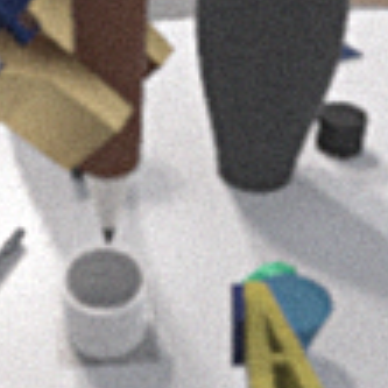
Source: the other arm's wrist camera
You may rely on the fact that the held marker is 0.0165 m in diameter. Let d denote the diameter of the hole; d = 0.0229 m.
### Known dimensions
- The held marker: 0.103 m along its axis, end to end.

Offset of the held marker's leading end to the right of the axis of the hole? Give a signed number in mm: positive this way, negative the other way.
1.5
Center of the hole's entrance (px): [103, 278]
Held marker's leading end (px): [108, 241]
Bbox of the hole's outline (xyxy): [65, 248, 142, 310]
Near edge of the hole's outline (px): [104, 310]
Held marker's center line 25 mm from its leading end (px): [108, 178]
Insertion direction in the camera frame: [-0.08, 0.64, 0.77]
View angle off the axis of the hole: 38°
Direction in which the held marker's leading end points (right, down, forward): [-0.08, 0.64, 0.77]
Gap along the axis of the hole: 17.0 mm
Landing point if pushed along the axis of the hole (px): [108, 279]
